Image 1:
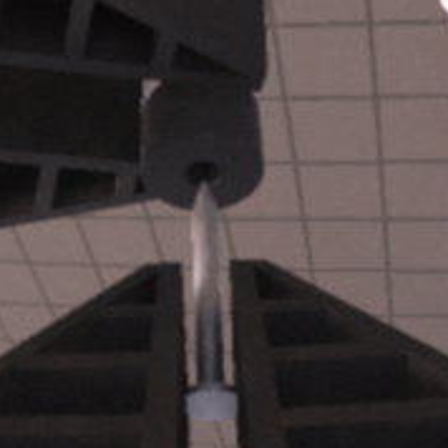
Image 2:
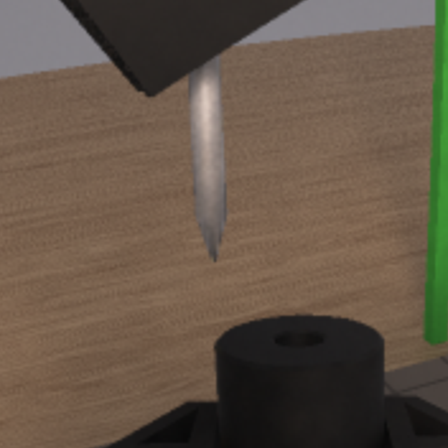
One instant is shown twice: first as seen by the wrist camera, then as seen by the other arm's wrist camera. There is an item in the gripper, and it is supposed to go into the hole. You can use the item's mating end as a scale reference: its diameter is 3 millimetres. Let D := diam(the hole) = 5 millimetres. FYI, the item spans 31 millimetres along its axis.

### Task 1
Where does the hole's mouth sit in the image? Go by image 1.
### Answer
(203, 174)

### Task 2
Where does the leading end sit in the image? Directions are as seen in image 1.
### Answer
(204, 183)

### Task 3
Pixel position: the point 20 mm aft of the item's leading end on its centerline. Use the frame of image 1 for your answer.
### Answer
(208, 318)

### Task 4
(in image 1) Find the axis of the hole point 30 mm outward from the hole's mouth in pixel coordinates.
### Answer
(210, 367)

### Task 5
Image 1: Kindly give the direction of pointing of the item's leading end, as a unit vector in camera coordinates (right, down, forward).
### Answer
[-0.06, -0.70, 0.71]

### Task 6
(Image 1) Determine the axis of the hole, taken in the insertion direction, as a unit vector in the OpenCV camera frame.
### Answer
[-0.06, -0.71, 0.70]

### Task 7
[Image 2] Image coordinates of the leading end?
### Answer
(214, 261)

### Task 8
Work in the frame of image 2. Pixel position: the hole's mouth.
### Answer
(299, 338)

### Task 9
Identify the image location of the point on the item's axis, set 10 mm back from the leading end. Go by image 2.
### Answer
(208, 156)

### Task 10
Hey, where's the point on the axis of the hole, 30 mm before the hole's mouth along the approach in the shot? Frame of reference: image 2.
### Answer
(291, 29)

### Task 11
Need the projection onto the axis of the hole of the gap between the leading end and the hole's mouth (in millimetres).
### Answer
8.5

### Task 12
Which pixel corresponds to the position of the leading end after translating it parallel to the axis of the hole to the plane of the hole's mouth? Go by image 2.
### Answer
(218, 346)

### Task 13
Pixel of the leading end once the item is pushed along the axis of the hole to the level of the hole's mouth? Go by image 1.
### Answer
(202, 133)

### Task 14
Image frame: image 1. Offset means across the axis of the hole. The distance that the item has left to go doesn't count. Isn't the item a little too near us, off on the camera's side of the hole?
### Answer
Yes

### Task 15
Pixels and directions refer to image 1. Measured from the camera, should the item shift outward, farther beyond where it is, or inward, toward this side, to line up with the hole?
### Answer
Outward

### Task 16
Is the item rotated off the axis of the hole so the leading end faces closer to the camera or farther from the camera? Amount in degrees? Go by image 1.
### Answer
0.8° farther
